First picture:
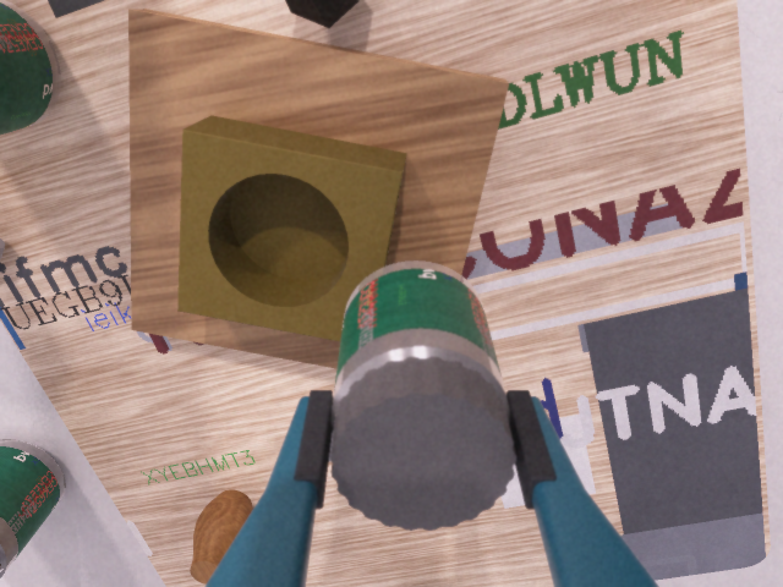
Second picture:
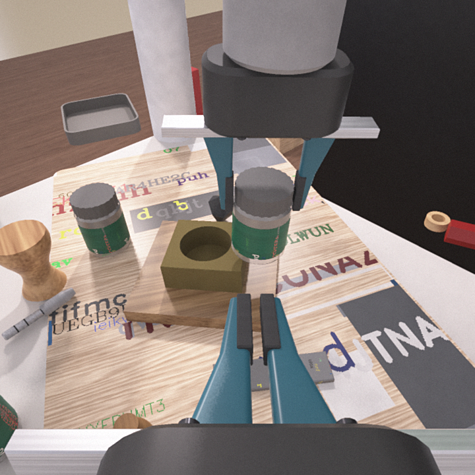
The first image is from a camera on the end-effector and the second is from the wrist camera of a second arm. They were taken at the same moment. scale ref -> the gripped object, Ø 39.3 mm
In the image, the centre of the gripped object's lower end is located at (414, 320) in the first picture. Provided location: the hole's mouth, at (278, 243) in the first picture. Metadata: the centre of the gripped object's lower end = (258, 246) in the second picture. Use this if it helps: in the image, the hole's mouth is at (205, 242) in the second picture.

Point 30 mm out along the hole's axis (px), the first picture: (249, 286)
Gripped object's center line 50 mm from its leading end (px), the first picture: (421, 443)
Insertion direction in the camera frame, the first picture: [0.07, -0.43, 0.90]
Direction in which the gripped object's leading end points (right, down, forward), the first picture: [0.00, -0.48, 0.88]
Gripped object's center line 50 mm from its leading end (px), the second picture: (263, 192)
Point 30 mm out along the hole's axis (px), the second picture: (201, 212)
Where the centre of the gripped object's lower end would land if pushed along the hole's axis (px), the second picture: (258, 255)
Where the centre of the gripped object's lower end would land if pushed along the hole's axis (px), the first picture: (415, 304)
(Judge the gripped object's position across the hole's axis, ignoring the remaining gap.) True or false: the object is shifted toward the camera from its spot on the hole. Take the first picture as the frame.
False
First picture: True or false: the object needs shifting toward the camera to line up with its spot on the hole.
True
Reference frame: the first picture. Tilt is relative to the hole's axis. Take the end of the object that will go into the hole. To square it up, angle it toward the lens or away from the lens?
Away from the lens
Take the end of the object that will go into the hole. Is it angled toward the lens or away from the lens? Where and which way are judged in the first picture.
Toward the lens
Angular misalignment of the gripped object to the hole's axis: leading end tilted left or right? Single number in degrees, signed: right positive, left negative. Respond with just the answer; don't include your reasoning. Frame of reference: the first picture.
-4.9
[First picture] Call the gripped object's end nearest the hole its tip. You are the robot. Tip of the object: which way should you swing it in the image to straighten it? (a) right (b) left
a
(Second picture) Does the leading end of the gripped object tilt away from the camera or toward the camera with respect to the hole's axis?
Away
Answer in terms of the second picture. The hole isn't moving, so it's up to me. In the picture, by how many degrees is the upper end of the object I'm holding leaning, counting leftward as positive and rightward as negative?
-3.9°
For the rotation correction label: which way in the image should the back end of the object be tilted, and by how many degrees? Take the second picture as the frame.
Left, 3.9°
